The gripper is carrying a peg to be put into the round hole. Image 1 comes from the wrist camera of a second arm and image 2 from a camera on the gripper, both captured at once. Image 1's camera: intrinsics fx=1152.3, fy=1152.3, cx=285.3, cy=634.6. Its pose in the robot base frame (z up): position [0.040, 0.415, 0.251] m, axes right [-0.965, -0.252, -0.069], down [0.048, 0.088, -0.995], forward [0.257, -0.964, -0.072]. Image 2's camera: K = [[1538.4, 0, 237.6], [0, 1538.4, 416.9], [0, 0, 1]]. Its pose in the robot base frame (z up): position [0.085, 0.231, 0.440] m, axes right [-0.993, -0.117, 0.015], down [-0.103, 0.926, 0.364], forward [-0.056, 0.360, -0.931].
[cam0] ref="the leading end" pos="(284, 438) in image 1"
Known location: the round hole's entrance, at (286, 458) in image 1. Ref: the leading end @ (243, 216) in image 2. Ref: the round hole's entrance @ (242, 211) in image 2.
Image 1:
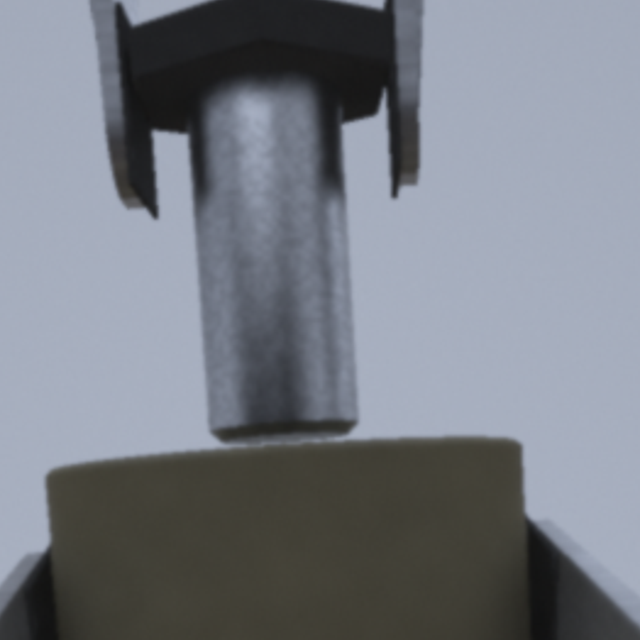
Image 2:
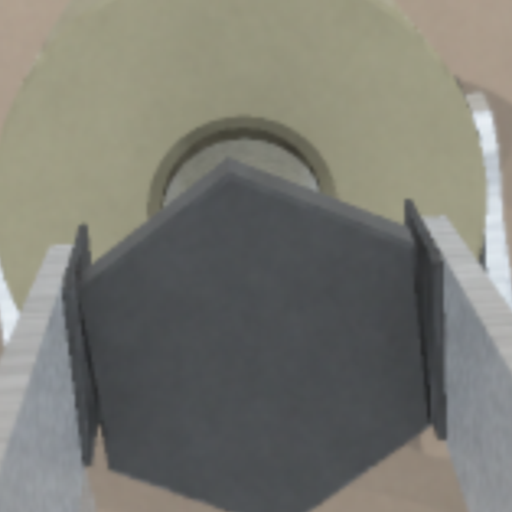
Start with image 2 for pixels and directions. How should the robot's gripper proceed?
It's lined up and straight, so push it straight in.
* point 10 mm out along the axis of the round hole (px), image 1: (280, 377)
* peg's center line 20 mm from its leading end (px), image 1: (274, 275)
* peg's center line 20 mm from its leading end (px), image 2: (248, 269)
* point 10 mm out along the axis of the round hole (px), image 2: (245, 235)
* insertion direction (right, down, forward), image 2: [-0.02, -0.39, 0.92]
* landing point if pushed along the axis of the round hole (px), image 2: (242, 211)
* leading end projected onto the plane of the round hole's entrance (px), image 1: (286, 458)
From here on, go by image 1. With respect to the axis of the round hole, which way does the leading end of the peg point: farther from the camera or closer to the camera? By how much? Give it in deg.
0°
